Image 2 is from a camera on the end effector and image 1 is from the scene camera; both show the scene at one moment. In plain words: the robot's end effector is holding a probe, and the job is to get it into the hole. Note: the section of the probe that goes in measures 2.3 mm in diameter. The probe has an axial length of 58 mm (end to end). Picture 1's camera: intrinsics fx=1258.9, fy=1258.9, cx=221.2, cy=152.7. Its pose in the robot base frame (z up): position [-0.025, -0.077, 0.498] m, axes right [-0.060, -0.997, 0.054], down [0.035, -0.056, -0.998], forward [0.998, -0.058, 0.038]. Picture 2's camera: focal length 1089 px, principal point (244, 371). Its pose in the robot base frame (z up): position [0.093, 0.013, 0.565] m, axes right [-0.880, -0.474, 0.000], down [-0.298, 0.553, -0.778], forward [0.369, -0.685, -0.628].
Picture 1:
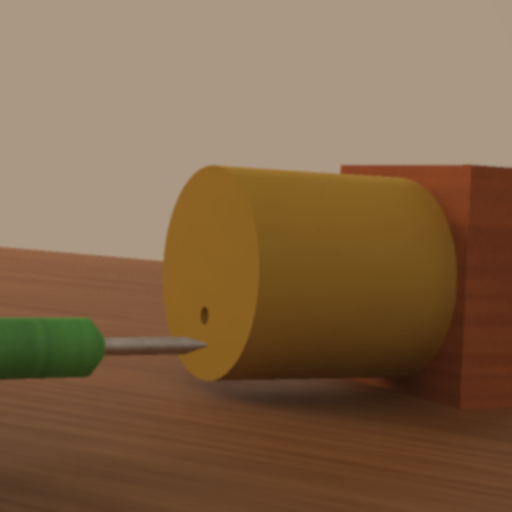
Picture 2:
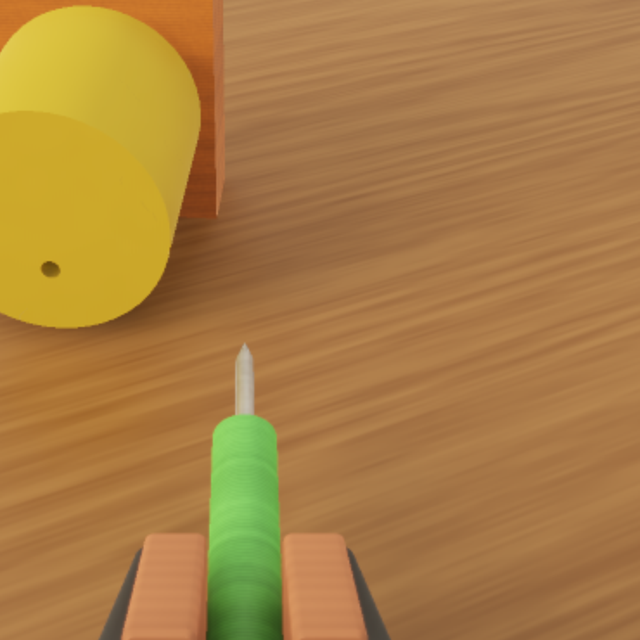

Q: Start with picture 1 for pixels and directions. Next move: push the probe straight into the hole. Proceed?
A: Not yet. Swing the probe's back end 5° farther from the camera, pivoting on its tip. Shift the probe 4.3 mm up in the image and 28.4 mm farther from the camera. Then push it straight in.
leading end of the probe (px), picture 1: (207, 344)
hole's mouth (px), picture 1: (204, 315)
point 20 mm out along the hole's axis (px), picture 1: (87, 314)
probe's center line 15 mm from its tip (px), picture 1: (107, 346)
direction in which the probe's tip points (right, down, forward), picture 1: [0.85, 0.06, 0.52]
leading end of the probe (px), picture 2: (244, 344)
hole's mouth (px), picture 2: (50, 269)
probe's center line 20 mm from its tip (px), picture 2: (244, 449)
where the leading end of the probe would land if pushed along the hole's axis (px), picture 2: (252, 285)
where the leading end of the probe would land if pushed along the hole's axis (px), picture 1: (294, 344)

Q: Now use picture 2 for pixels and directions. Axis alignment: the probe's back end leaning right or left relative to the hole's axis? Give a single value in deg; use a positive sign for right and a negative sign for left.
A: 5

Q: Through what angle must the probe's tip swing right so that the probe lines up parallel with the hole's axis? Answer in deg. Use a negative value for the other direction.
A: 5
